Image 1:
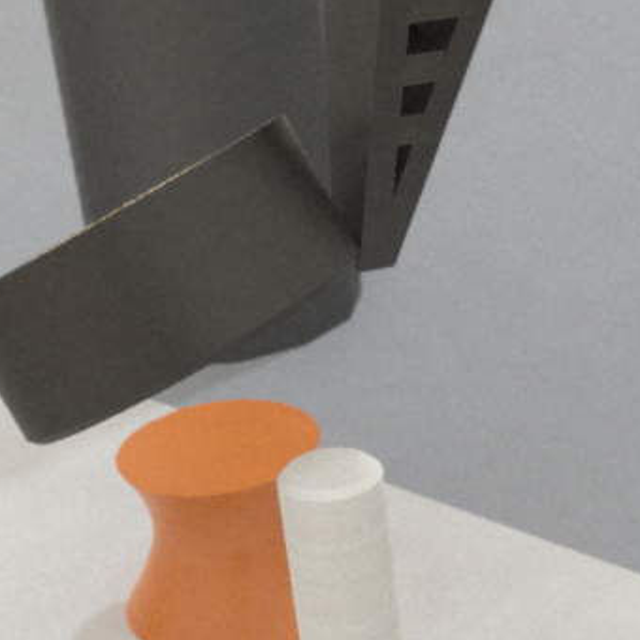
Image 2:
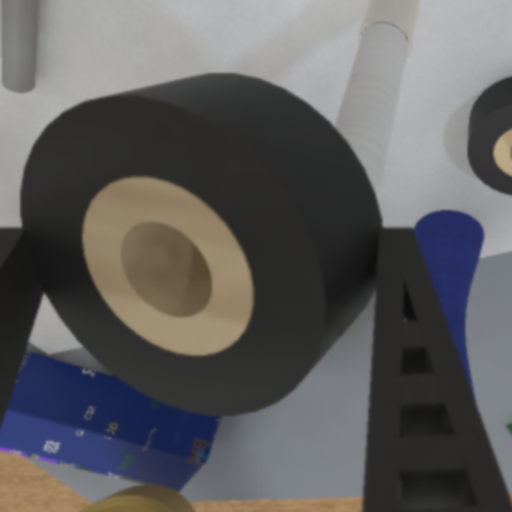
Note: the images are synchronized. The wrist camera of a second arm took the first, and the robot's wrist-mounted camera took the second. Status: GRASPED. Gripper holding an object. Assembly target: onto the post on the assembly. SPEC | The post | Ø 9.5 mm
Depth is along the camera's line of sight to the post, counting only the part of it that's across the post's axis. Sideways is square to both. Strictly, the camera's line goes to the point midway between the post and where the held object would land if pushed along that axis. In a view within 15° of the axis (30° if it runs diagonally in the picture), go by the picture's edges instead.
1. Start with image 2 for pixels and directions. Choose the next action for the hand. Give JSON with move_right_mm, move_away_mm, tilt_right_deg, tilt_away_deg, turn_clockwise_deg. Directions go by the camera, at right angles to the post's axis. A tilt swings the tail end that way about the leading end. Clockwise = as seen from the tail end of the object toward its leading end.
{"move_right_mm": 10.8, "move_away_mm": 7.8, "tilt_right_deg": 22, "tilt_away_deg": 16, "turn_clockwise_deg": 0}
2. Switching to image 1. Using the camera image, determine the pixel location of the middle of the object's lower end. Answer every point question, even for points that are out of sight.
x=195, y=352
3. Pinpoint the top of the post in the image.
x=328, y=468
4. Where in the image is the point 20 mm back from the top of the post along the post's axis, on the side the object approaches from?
x=301, y=259
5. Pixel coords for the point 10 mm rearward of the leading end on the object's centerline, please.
x=140, y=256
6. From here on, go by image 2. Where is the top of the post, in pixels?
x=339, y=228
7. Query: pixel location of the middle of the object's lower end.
x=252, y=218
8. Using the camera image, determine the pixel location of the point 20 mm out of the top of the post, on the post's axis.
x=309, y=347
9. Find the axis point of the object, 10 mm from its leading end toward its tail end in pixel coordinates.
x=196, y=252
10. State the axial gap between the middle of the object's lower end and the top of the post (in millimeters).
9
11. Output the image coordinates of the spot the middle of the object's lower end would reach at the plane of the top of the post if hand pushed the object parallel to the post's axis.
x=272, y=167
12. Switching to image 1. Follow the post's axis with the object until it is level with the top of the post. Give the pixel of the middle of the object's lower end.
x=210, y=443
